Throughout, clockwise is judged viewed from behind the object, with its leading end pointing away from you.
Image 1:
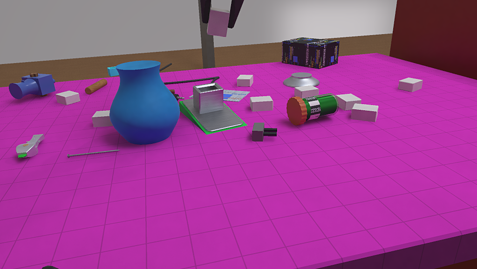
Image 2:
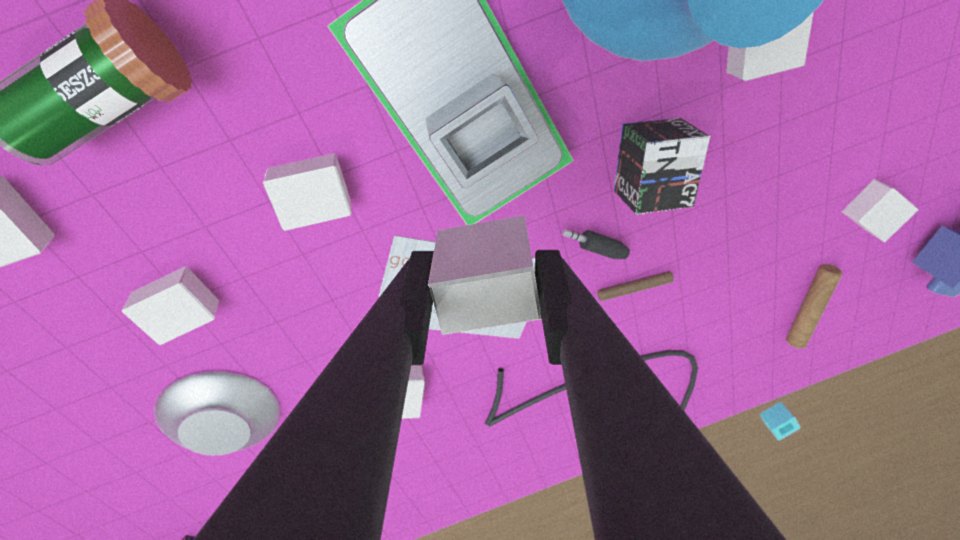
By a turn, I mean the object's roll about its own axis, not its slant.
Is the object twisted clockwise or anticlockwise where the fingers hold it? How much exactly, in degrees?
Anticlockwise, 10°
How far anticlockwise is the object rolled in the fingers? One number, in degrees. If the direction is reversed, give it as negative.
+10
